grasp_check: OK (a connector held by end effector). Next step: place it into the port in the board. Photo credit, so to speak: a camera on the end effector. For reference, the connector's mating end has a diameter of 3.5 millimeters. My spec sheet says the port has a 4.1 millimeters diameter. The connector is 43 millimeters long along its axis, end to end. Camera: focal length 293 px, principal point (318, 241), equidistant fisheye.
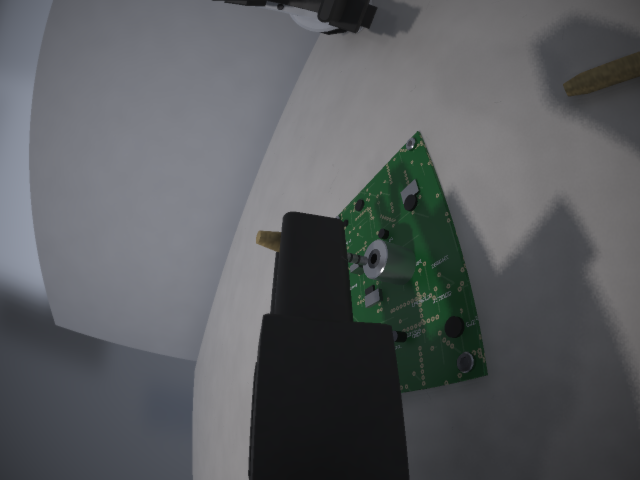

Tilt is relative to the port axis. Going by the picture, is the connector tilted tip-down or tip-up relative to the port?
tip-up

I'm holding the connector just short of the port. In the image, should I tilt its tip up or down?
Down

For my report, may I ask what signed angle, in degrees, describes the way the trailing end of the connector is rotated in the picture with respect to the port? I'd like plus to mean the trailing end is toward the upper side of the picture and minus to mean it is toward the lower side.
-2°

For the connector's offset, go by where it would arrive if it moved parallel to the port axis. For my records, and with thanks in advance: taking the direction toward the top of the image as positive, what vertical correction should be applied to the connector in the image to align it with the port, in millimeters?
+1.7 mm

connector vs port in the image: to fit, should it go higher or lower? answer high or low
high

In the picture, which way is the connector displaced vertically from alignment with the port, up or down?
Down

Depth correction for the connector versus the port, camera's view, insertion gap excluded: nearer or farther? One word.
nearer

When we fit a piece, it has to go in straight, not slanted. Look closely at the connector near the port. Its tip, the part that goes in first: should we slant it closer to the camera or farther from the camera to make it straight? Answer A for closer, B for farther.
A

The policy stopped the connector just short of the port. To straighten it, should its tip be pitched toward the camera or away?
Its tip should be pitched toward the camera.

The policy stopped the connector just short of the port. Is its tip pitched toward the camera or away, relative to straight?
Its tip is pitched away from the camera.
